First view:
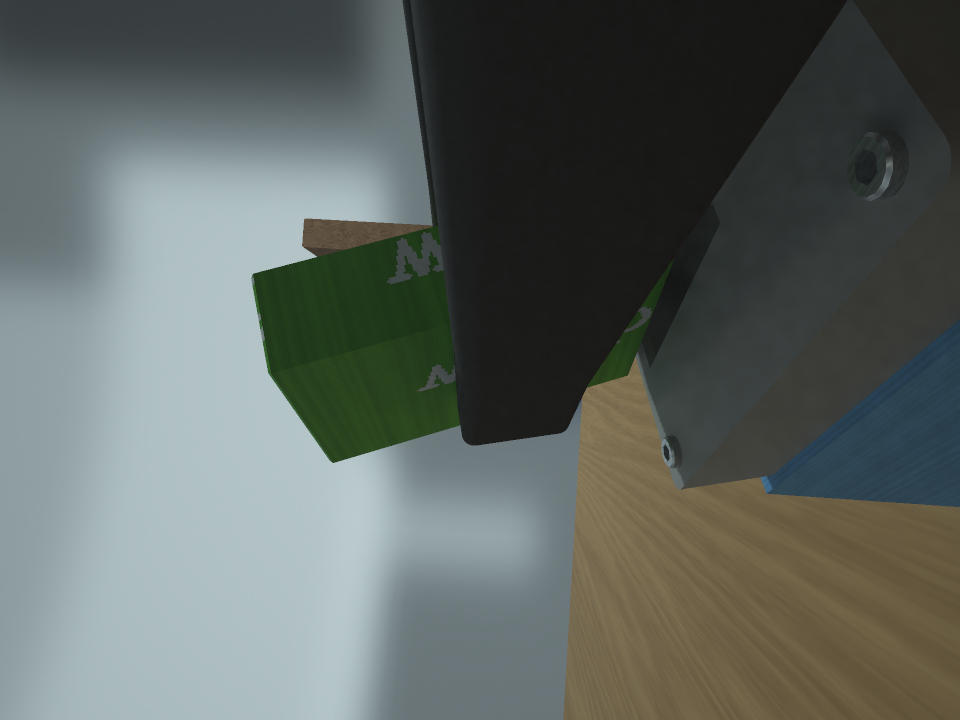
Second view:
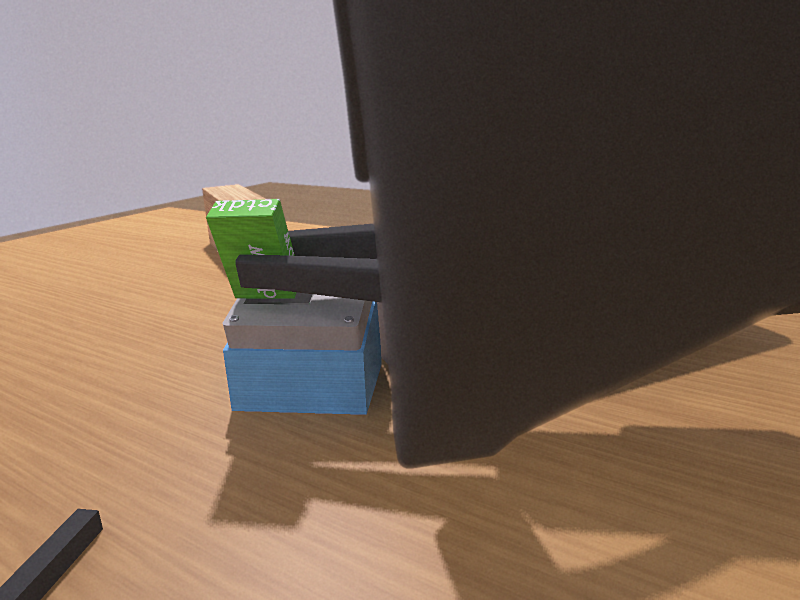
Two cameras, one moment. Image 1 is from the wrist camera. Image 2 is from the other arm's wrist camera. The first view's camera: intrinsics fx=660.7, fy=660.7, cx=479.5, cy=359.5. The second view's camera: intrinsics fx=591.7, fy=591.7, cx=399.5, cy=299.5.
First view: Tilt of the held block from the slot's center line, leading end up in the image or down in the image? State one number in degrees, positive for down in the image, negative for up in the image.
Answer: -8
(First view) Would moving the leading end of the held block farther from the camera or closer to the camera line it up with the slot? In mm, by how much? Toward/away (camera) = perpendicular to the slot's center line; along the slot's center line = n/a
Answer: Closer, 4.9 mm
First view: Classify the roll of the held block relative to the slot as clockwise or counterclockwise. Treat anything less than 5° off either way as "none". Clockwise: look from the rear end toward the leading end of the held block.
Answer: none
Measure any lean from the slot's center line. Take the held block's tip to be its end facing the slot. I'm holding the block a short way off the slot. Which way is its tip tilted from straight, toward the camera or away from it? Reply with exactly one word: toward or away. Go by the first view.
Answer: away
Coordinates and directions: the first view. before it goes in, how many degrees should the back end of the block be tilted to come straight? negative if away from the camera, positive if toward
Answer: -3°
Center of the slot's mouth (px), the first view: (660, 256)
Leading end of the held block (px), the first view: (629, 286)
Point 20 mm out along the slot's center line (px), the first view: (534, 272)
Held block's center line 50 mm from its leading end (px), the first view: (328, 371)
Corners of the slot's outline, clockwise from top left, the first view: (674, 126), (714, 221), (649, 359), (624, 280)
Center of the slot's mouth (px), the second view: (280, 295)
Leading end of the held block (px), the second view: (268, 289)
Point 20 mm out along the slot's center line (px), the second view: (275, 264)
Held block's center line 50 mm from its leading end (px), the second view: (245, 216)
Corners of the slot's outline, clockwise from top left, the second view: (254, 287), (314, 287), (308, 303), (245, 302)
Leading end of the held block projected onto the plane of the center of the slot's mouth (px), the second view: (269, 295)
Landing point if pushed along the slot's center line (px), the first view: (652, 283)
